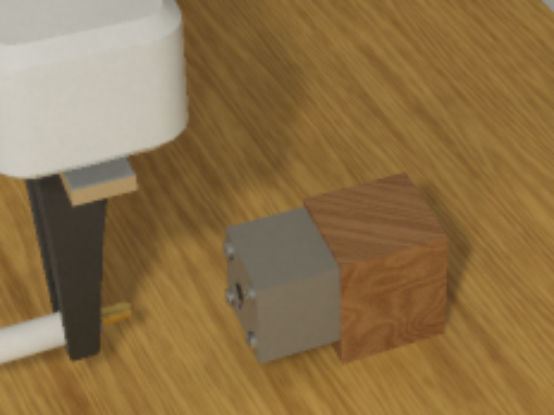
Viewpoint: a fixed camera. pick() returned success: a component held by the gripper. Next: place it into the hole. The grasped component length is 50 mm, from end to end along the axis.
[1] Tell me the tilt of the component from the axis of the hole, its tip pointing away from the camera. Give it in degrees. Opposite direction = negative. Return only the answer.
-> 6

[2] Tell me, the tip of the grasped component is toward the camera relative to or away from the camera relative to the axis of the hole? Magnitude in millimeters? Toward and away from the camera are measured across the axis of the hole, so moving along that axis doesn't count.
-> Hard to tell from this view: somewhere between 3 mm toward and 13 mm away. A closer look or another angle would help.

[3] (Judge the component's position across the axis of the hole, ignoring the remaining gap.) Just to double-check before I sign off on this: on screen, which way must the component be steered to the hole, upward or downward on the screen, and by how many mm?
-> Downward, 5 mm

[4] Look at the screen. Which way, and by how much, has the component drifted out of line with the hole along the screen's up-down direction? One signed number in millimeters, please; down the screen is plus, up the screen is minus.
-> -5 mm

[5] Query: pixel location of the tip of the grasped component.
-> [130, 308]

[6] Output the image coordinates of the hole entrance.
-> [239, 292]

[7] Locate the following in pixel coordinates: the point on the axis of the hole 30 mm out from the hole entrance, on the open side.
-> [148, 318]

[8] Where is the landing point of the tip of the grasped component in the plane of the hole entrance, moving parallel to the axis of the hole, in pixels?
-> [233, 279]
